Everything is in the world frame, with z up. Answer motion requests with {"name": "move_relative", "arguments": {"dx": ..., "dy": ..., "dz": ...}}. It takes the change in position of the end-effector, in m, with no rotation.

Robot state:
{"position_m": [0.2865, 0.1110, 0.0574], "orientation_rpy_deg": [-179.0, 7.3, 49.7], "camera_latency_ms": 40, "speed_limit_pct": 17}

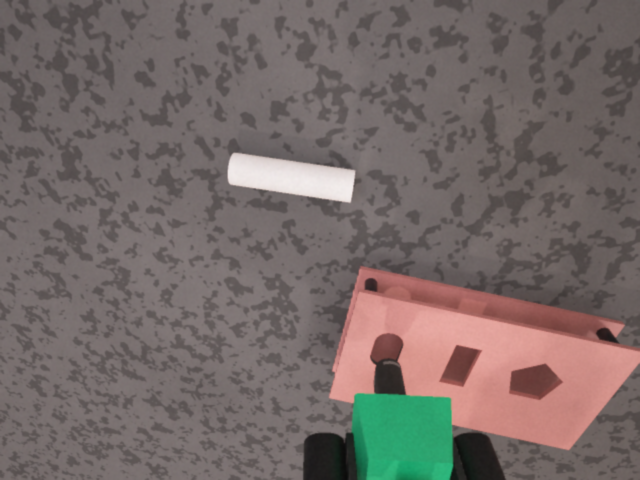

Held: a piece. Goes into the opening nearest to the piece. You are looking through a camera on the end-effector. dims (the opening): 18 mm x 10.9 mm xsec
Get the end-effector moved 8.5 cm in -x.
{"name": "move_relative", "arguments": {"dx": -0.0850, "dy": 0.0000, "dz": 0.0000}}
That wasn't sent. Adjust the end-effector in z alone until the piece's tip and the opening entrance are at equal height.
{"name": "move_relative", "arguments": {"dx": 0.0000, "dy": 0.0000, "dz": -0.0143}}
